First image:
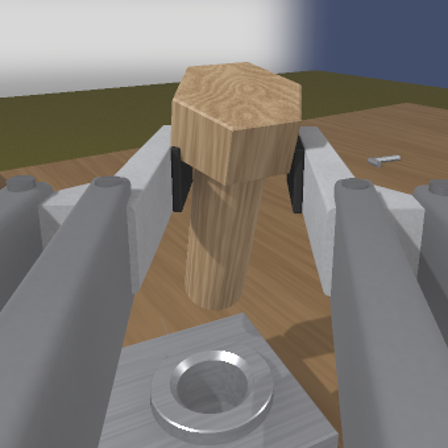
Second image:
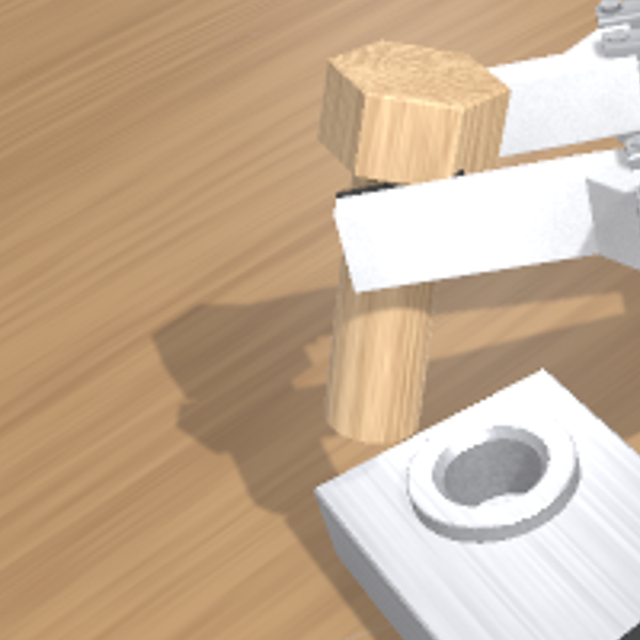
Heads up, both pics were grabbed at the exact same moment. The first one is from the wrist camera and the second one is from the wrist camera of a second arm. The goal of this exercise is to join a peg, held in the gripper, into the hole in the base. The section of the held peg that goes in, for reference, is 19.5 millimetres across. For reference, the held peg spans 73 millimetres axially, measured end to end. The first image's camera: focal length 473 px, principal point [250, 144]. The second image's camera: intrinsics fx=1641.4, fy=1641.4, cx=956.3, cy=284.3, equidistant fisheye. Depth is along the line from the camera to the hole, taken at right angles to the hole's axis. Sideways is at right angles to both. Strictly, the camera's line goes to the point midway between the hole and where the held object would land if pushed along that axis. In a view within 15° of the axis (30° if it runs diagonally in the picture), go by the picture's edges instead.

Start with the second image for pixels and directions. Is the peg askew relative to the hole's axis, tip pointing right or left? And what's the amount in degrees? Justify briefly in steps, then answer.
Tip at [371, 417]
50 mm back along its center line: [401, 189]
If it were straight, that would be at [310, 208]
The difference has a component of 92.6 px right
At about 5.32 px/mm, that's 92.6 / 5.32 = 17.4 mm
Its tail end leans asin(17.4 / 50) = 20° that way, so its tip points left
Final answer: Left, 20°
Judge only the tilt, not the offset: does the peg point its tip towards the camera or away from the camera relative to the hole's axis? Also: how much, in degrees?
Towards, 5°
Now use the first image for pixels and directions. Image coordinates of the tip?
[214, 284]
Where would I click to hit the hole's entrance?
[212, 379]
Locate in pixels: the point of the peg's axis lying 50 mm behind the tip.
[230, 166]
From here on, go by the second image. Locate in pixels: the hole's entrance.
[490, 465]
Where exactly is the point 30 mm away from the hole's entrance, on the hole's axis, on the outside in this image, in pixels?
[461, 352]
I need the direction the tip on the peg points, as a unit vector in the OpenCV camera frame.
[-0.27, 0.88, 0.38]
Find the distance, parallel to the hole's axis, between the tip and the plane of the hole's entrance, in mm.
18.8 mm
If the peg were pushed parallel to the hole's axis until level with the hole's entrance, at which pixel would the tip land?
[393, 486]
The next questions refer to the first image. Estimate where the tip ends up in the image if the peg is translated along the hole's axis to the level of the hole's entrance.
[215, 333]
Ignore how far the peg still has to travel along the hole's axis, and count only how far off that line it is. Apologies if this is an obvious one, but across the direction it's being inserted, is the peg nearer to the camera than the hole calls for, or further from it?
further
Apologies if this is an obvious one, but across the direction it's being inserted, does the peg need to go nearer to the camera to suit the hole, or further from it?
nearer
